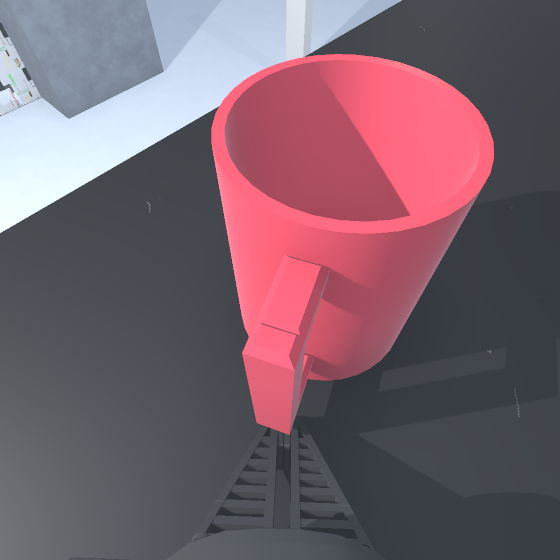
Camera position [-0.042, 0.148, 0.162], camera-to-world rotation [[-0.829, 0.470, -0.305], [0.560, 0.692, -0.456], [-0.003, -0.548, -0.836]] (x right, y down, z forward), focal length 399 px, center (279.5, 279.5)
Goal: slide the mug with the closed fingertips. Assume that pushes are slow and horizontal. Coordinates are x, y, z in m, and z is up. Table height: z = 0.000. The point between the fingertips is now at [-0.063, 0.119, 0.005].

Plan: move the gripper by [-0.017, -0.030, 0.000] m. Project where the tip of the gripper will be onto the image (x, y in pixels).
[278, 343]

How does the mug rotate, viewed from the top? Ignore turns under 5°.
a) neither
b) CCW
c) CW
c
